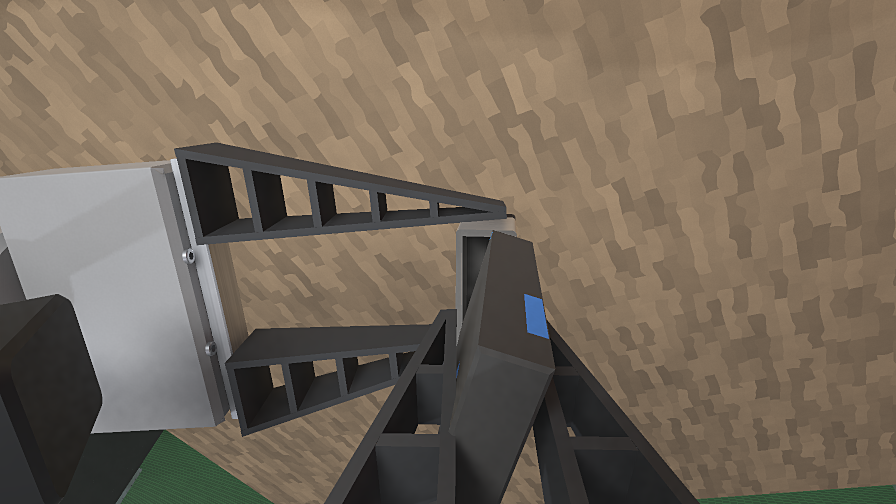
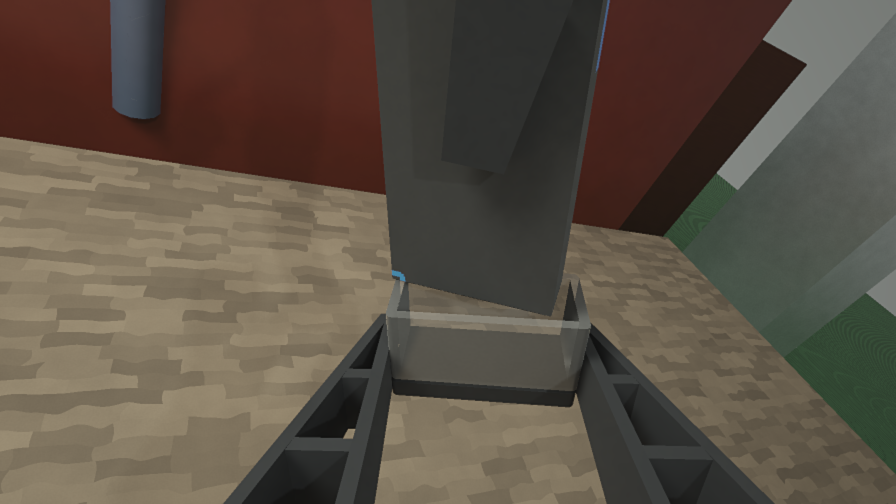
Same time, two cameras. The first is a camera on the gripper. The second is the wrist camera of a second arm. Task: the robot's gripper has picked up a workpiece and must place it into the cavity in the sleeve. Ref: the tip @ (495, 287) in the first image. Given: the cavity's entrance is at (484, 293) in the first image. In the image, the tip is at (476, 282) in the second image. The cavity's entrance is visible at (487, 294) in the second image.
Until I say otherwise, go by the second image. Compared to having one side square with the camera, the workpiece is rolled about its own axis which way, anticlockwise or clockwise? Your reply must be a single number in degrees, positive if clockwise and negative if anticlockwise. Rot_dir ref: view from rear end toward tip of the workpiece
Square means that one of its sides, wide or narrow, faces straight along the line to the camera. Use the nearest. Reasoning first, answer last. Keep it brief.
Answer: Across its tip, its midline runs from (407, 266) to (552, 300)
Square to the camera, that would run from (401, 278) to (553, 286)
So it's rolled about 16° clockwise
Final answer: +16

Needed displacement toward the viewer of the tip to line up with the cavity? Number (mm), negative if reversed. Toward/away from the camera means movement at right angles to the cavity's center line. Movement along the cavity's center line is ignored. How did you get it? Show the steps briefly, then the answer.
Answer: The second image: tip at (476, 282), cavity at (487, 294)
The first image: tip at (495, 287), cavity at (484, 293)
Let g be the gap along the axis, d the offset away from the second image's camera, and s the offset to the right in the second image
s ≈ -2.5 mm
In the second image it looks 2.4 mm out along the axis: 0.79 g + 0.62 d + 0.01 s = 2.4
In the first image it looks 2.9 mm across the axis (right is positive): 1.0 d + 0.09 s = 2.9
Solving: g = 0.6 mm, d = 3.1 mm
Final answer: +3.1

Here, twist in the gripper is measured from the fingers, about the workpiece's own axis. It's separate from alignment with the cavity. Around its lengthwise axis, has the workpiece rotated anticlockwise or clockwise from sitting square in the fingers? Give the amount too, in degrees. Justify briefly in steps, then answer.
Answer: Across its tip, its midline runs from (407, 266) to (552, 300)
Square in the fingers, that would run from (401, 278) to (553, 287)
So it's rolled about 16° clockwise
Final answer: 16° clockwise

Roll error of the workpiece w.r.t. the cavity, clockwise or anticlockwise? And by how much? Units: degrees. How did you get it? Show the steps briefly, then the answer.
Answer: Across its tip, its midline runs from (407, 266) to (552, 300)
Matched to the cavity, that would run from (401, 278) to (553, 286)
So it's rolled about 16° clockwise
Final answer: 16° clockwise
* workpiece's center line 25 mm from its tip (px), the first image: (492, 321)
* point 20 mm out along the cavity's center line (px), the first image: (481, 320)
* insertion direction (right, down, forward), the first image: [0.12, -0.29, 0.95]
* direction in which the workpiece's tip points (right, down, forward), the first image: [0.12, -0.29, 0.95]
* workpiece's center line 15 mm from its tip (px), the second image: (479, 224)
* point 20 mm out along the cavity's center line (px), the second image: (492, 213)
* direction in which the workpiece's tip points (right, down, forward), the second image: [0.00, 0.84, 0.55]
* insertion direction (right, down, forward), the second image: [0.00, 0.84, 0.55]
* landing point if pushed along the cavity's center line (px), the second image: (476, 284)
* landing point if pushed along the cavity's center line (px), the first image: (495, 286)

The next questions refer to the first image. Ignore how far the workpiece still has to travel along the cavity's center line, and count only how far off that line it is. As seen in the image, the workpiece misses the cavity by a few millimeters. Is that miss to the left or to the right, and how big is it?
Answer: To the right, 3.0 mm
